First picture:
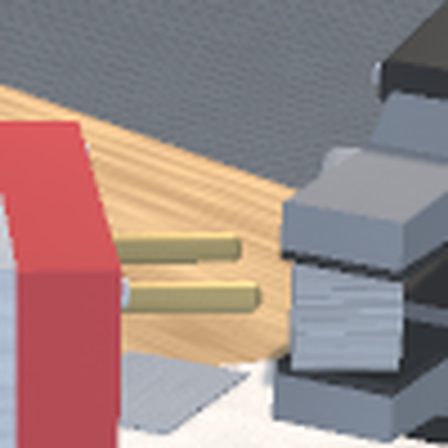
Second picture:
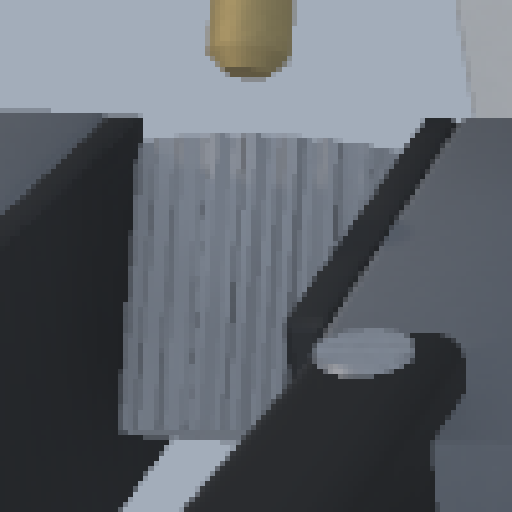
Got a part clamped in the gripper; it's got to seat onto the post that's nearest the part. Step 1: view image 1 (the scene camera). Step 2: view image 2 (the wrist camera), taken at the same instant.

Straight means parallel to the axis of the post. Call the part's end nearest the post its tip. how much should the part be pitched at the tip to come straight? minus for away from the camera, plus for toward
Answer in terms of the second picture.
-5°
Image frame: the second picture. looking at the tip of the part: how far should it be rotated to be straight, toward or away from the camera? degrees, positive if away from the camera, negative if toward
+5°
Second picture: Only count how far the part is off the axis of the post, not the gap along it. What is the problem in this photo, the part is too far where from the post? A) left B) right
B
